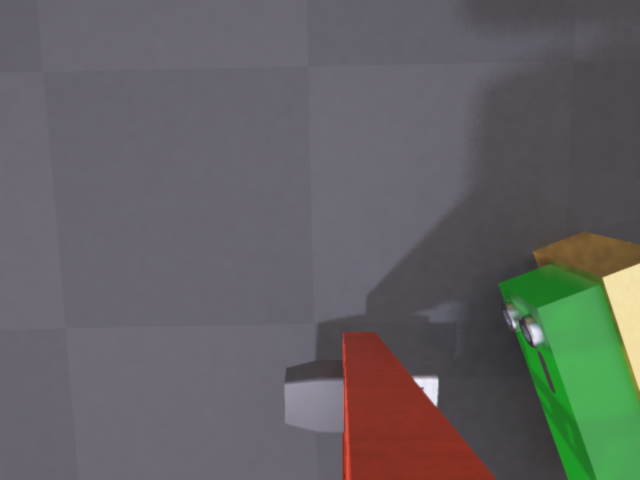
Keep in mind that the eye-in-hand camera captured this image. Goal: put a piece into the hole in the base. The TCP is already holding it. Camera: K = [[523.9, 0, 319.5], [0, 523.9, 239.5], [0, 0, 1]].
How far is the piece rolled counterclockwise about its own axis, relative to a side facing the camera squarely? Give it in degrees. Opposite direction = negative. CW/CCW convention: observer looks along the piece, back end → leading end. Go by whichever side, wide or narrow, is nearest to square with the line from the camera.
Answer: -32

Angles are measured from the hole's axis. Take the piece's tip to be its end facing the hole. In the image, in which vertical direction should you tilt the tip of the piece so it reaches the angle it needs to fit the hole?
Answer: Up

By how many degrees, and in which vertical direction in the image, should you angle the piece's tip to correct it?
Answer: 19° up

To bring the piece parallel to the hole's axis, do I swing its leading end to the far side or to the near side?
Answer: near side

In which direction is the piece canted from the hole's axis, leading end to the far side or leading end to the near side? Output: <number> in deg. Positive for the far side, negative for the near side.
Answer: 11

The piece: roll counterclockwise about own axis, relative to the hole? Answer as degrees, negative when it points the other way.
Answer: -8

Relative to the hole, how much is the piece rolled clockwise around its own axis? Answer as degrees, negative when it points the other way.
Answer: 8

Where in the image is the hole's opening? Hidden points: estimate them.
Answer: x=546, y=371

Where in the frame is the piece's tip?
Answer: x=436, y=395

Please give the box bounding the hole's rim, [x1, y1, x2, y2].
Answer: [537, 350, 555, 393]

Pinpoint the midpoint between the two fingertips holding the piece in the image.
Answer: x=358, y=380

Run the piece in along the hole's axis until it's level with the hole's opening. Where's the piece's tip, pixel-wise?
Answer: x=539, y=356

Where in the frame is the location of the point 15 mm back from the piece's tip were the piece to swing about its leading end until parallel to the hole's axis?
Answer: x=361, y=423
